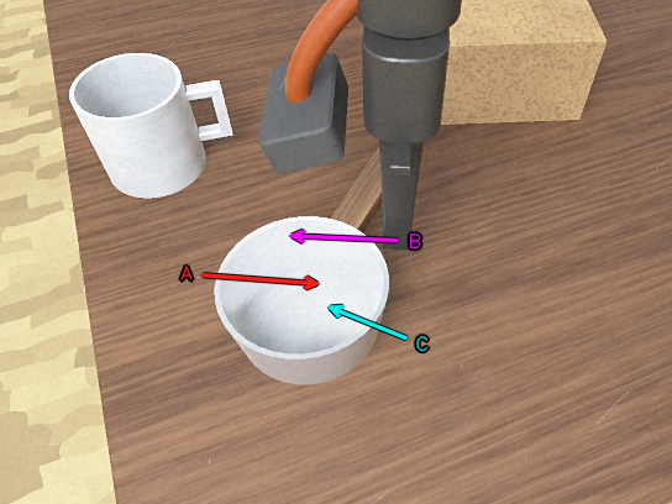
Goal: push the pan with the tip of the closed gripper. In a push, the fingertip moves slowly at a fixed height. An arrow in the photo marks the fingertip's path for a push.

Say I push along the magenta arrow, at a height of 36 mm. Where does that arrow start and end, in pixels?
From (396, 240) to (292, 235)

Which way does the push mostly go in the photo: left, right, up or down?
left

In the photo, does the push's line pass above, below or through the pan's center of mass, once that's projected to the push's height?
Above it

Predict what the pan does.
It slides, and turns counterclockwise by about 35° (seen from above).
